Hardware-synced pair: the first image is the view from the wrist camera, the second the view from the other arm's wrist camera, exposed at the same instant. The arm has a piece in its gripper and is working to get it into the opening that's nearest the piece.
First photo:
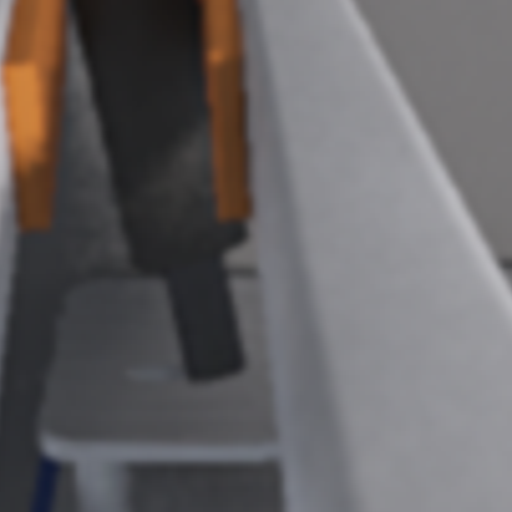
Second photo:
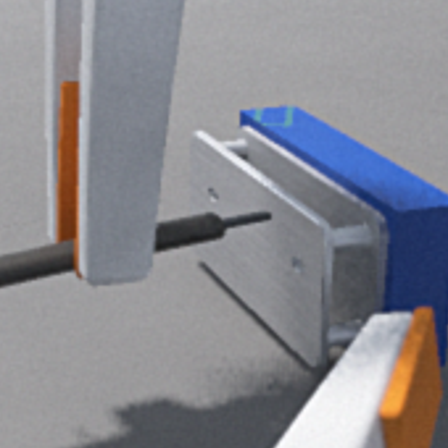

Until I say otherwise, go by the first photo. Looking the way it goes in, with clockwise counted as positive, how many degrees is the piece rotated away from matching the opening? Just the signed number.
-14.1

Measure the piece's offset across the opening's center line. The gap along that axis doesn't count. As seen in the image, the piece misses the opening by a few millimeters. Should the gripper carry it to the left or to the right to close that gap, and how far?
To the left, 5 mm

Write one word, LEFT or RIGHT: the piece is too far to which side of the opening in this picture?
RIGHT

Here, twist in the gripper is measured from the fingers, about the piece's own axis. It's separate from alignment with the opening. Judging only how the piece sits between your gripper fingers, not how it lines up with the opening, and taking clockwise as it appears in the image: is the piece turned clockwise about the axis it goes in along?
No

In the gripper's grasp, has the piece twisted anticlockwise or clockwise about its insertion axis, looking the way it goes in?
Anticlockwise

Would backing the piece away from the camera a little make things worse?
No

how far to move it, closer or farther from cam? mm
farther, 10 mm

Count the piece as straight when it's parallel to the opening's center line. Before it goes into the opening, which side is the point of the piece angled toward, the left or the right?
It's angled toward the right.
